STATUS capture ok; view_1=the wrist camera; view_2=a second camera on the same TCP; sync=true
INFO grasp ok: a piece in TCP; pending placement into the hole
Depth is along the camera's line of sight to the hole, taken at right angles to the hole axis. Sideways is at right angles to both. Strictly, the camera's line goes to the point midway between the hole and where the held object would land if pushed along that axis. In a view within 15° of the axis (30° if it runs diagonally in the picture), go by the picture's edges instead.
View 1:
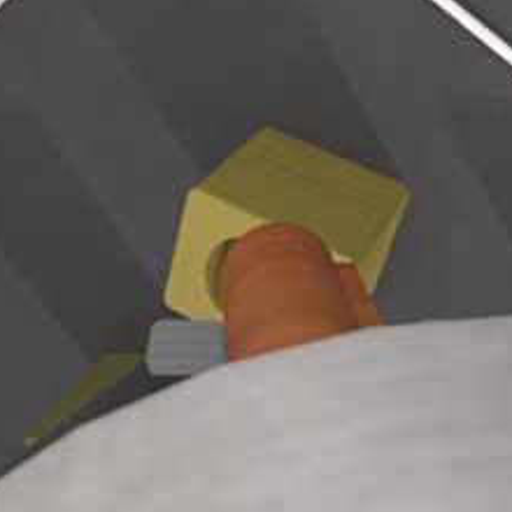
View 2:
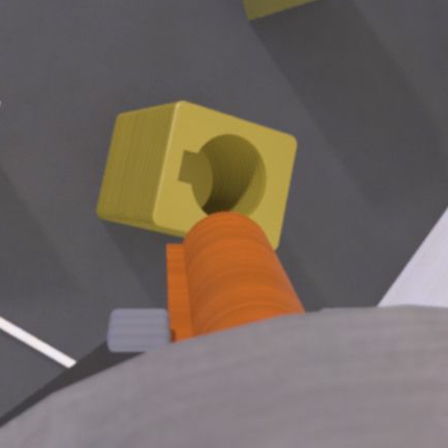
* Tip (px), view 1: (278, 276)
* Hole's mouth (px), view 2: (229, 178)
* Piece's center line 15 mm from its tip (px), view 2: (234, 283)
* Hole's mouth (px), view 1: (253, 286)
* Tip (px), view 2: (225, 255)
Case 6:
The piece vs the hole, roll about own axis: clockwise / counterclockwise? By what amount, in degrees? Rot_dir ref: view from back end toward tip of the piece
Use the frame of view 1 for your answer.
16° counterclockwise
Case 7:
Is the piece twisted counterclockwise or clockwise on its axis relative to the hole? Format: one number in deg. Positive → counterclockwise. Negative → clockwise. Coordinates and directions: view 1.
16
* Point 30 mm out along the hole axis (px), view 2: (321, 178)
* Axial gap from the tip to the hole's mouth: 16 mm
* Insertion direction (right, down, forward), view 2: [-0.45, 0.02, 0.89]
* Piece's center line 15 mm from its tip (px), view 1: (287, 315)
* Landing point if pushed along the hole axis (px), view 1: (318, 227)
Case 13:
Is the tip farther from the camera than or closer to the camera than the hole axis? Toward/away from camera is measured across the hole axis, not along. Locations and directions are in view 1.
Closer
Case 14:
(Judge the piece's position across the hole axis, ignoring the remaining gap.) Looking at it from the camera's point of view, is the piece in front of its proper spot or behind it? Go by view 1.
front
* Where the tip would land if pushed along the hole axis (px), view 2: (183, 248)
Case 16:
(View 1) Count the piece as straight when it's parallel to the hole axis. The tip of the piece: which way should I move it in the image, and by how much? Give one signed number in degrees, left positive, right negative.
-15°
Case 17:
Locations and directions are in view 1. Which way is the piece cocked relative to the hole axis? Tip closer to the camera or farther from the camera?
Farther
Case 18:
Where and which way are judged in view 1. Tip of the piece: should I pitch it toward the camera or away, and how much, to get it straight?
Toward, 25°
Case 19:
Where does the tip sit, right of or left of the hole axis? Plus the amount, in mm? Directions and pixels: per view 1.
2 mm right
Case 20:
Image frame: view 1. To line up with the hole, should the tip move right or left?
Left
